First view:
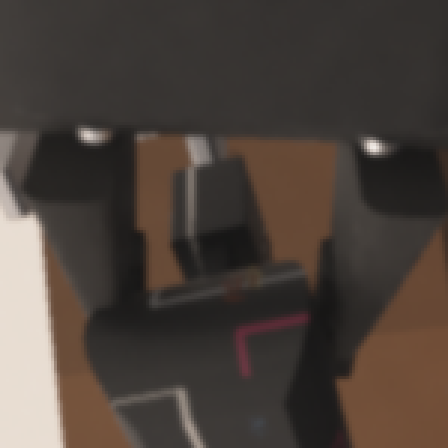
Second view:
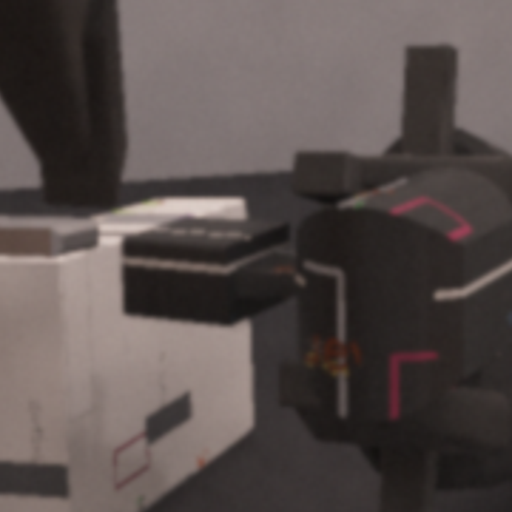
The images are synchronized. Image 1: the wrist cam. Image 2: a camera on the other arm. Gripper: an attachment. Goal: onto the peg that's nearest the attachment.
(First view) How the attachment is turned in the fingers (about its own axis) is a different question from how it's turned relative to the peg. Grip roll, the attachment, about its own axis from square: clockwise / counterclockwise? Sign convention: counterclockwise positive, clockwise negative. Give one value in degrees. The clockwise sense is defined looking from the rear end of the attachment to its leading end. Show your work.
Across its leading end, its midline runs from (189,218) to (258,202)
Square in the fingers, that would run from (187,210) to (259,211)
So it's rolled about 17° counterclockwise
Answer: 17
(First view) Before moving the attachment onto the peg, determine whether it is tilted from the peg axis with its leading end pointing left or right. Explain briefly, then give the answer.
Leading end at (223,210)
50 mm back along its center line: (230,423)
If it were straight, that would be at (215,424)
The difference has a component of 15.4 px right
At about 6.96 px/mm, that's 15.4 / 6.96 = 2.2 mm
Its rear end leans asin(2.2 / 50) = 3° that way, so its leading end points left
Answer: Left
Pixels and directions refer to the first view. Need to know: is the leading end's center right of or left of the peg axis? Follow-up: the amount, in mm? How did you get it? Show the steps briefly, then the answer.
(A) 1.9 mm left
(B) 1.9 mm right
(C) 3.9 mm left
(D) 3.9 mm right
Leading end at (223,210), peg at (204,160)
Gap along the axis ≈ 15.6 mm
Pushed straight on, it lands at (225,162)
Its miss has a component of 20.3 px right
Scale that way ≈ 5.14 px/mm
Offset = 20.3 / 5.14 = 3.9 mm
Answer: D
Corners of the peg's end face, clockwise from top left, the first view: (191,137), (204,135), (217,183), (205,185)
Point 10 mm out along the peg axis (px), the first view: (202,191)
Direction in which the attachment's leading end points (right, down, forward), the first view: [0.04, -0.70, 0.71]
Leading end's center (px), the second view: (156,264)
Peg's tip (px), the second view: (81,238)
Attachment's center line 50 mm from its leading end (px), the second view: (437,289)
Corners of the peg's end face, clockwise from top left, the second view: (61,235), (99,227), (100,241), (62,250)
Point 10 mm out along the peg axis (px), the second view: (130,239)
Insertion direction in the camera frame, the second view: [-0.87, 0.01, 0.50]
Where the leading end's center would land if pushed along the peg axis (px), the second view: (78,261)
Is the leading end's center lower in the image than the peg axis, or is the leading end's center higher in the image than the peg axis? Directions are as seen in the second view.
Lower
